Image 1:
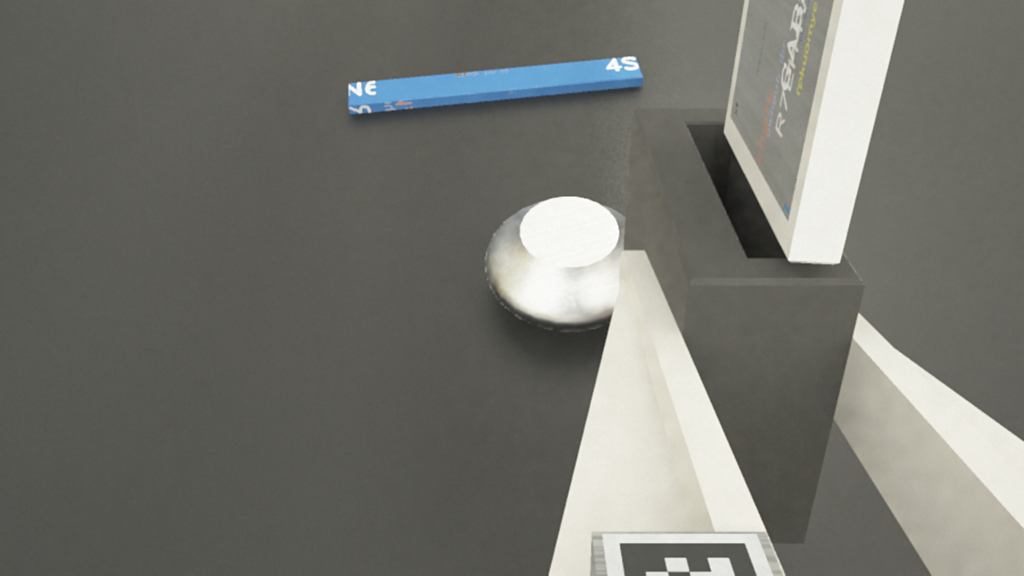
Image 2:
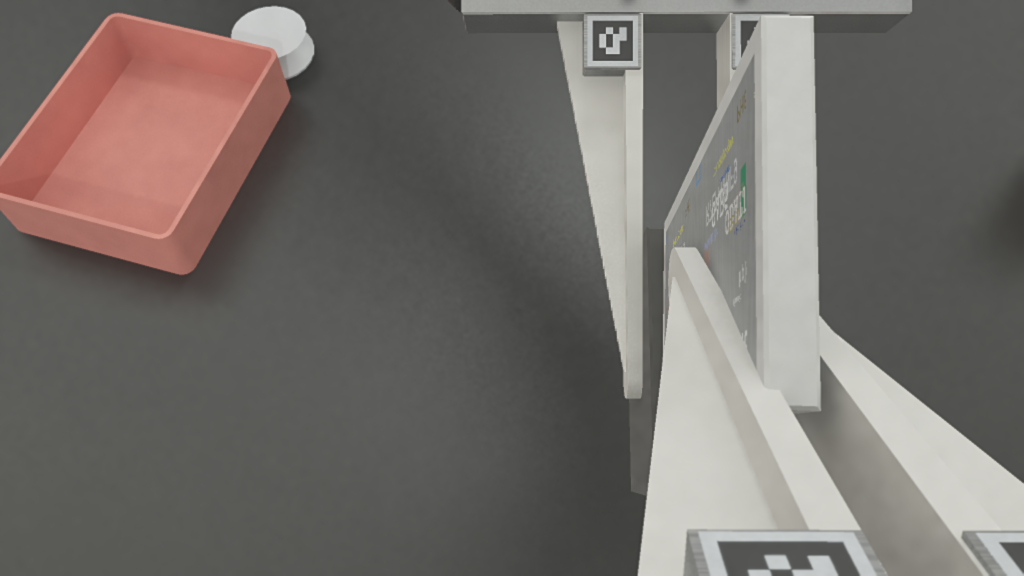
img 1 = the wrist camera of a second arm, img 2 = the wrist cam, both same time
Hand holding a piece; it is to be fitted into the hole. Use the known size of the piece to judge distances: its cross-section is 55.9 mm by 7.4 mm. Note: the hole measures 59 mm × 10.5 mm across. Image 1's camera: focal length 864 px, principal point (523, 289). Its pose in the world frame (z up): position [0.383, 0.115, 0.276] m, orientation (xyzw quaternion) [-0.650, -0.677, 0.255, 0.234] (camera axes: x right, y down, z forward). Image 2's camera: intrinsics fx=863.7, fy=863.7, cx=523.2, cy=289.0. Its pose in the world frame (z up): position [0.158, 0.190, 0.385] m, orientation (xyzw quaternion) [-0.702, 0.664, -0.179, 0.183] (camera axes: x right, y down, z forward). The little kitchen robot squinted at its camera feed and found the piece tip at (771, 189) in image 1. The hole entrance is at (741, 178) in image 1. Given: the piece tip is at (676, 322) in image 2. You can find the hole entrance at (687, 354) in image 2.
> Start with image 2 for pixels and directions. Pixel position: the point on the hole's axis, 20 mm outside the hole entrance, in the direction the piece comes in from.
(701, 344)

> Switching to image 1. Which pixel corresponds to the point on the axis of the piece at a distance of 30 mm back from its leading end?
(806, 11)

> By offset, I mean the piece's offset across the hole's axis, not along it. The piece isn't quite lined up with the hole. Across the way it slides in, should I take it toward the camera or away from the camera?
away

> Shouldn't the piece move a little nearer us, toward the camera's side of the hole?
No

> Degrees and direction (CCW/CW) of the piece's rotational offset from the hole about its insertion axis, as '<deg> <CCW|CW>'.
2.0 CW

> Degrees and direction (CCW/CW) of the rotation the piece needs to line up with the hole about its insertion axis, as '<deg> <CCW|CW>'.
2.0 CCW

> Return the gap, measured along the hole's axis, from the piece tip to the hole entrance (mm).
1.7 mm

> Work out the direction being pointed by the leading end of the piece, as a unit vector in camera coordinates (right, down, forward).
[-0.04, 0.87, 0.49]

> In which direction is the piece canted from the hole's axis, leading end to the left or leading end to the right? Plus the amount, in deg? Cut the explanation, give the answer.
Left, 1.6 degrees

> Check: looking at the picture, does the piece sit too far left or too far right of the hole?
Too far right

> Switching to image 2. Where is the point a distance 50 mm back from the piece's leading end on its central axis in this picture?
(705, 292)

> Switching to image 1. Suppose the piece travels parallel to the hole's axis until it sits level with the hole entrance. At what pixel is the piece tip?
(770, 199)

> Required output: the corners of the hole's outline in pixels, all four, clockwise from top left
(686, 122), (735, 122), (816, 256), (748, 256)

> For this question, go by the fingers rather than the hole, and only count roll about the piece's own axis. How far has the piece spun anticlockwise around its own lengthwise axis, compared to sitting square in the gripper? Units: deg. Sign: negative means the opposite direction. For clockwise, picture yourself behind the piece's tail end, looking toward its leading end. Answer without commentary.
-2.0

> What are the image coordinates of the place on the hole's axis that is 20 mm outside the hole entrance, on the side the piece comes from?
(756, 70)

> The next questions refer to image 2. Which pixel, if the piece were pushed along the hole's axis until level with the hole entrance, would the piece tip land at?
(675, 323)

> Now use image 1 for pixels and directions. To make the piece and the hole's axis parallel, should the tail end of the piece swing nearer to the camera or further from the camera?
Nearer

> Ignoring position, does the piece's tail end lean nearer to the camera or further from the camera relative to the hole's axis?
Further

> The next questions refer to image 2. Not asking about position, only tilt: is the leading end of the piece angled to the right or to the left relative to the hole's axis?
Right

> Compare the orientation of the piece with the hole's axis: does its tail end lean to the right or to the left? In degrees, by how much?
Left, 2.2 degrees

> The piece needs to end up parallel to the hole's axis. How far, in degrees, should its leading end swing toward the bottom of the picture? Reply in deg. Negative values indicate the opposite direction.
1.6

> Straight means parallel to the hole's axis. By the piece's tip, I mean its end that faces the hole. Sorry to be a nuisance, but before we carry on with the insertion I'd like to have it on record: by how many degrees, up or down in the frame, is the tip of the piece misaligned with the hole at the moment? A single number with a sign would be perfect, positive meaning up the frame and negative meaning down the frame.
+1.6°
